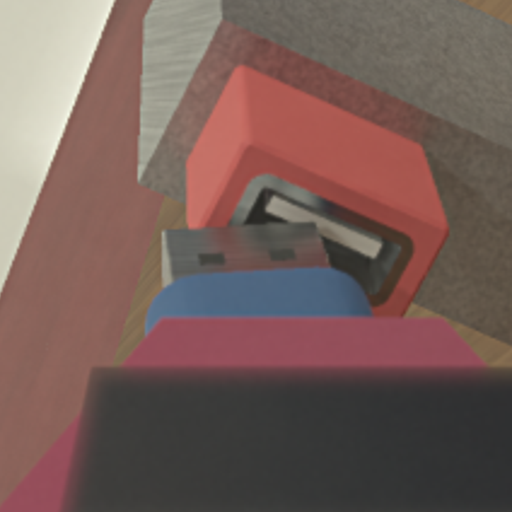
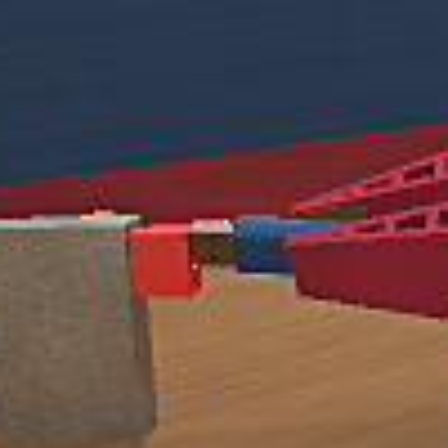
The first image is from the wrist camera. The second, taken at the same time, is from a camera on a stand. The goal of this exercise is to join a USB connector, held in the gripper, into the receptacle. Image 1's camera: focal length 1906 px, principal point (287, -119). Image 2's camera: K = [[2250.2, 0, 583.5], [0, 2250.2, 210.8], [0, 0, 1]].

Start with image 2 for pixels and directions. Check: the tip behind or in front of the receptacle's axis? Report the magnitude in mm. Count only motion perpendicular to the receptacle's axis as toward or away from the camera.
In front, 4 mm

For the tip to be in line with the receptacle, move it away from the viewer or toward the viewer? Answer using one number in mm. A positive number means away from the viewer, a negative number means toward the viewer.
4

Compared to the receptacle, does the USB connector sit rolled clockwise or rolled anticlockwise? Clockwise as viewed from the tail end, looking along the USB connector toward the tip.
Anticlockwise

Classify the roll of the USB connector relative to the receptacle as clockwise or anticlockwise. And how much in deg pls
Anticlockwise, 27°

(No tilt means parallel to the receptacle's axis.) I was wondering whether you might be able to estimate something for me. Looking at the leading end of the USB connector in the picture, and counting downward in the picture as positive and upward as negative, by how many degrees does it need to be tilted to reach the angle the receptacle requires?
+3°

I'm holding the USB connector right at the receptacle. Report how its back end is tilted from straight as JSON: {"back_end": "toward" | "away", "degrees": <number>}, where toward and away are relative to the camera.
{"back_end": "away", "degrees": 2}
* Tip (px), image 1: (239, 250)
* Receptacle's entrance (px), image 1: (319, 241)
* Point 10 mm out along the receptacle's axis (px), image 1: (330, 301)
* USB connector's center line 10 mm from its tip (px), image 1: (253, 311)
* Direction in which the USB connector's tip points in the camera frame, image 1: [-0.13, -0.26, 0.96]
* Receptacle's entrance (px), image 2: (195, 261)
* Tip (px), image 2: (192, 243)
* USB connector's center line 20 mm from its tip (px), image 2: (265, 246)
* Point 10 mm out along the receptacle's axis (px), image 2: (231, 260)
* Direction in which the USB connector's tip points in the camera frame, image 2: [-1.00, -0.03, 0.06]
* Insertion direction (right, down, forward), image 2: [-0.99, 0.03, 0.10]
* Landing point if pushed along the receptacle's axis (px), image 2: (190, 243)
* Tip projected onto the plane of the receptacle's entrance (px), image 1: (238, 247)
